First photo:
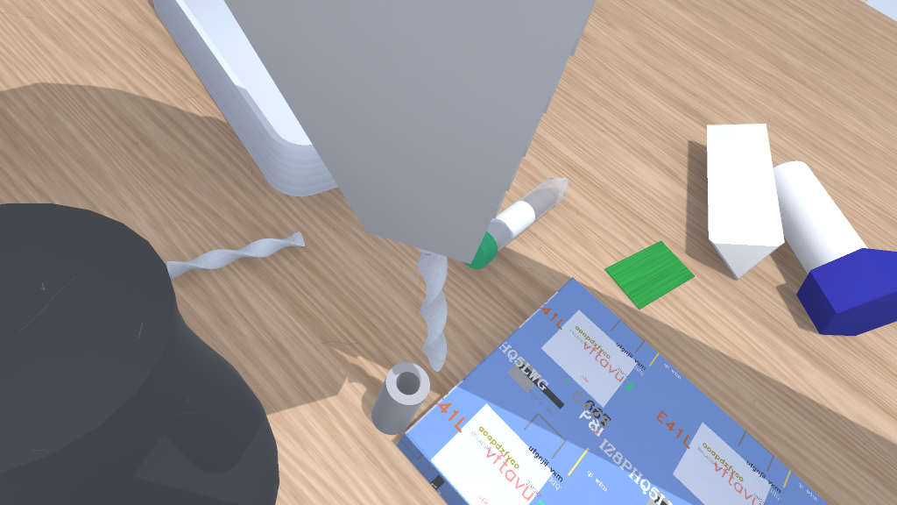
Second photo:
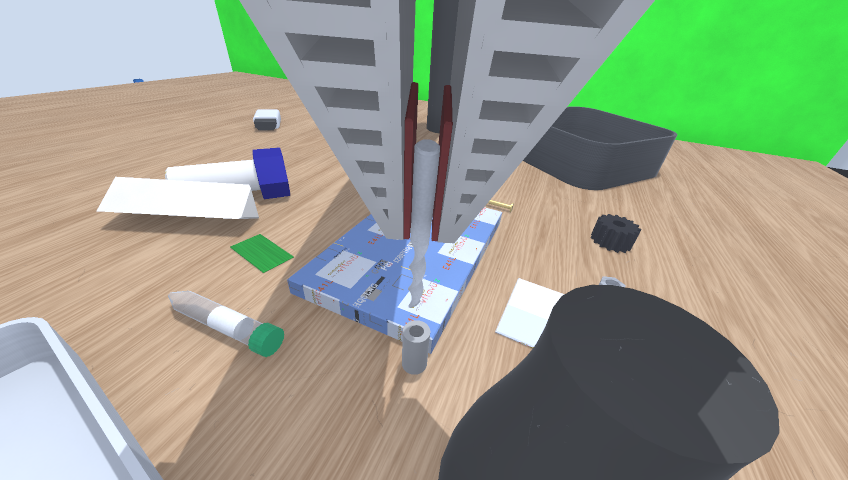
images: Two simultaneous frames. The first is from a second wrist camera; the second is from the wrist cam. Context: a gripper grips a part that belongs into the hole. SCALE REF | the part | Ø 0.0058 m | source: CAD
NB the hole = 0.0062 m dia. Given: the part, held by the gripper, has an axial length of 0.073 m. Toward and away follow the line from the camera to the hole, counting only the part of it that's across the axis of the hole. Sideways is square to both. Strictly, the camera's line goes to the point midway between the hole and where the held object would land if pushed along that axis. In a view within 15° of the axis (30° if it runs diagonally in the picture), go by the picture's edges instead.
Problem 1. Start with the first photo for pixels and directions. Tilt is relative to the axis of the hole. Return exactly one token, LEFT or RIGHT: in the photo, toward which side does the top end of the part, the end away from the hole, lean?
LEFT
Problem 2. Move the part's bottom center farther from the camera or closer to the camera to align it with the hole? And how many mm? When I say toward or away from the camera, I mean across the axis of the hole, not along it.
Closer, 1.9 mm
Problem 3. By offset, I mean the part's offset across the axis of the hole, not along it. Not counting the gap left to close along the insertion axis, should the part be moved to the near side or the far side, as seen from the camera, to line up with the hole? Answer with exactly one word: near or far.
near
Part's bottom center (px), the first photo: x=434, y=361
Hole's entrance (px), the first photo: x=408, y=383
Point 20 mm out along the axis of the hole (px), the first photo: x=427, y=347
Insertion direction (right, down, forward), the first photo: [-0.27, 0.59, 0.76]
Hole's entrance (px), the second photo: x=416, y=331
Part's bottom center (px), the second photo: x=414, y=303
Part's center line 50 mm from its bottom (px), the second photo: x=421, y=217
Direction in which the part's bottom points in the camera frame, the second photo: [-0.08, 0.62, 0.78]
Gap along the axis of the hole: 12.8 mm
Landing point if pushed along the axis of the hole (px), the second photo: x=413, y=324
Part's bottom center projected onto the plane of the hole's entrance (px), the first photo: x=421, y=383
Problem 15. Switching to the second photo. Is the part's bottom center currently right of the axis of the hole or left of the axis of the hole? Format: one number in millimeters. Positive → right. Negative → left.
-1.6
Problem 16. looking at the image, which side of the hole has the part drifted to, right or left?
left
